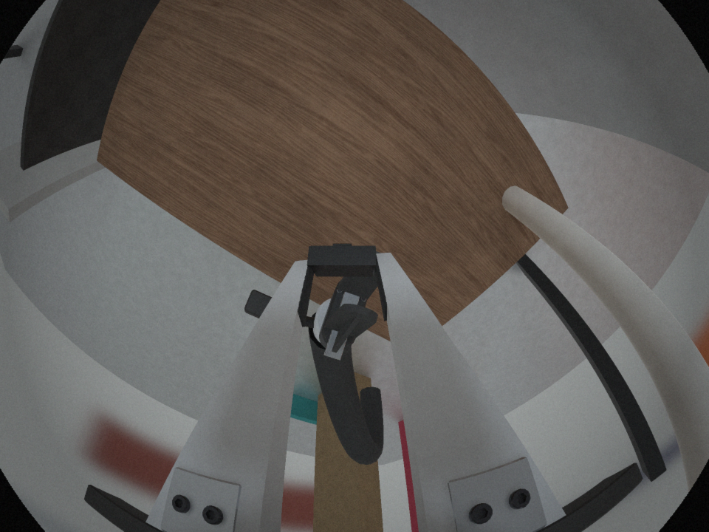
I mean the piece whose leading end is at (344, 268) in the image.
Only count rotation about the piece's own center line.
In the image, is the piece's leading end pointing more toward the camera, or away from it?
Away
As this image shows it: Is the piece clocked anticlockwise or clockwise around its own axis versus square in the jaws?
Clockwise
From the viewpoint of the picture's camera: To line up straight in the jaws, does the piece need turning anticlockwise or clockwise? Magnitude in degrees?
Anticlockwise, 5.7°
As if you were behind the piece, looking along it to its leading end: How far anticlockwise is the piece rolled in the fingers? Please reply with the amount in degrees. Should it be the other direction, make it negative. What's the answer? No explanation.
-5.7
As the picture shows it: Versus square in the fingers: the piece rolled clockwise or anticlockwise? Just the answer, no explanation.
Clockwise
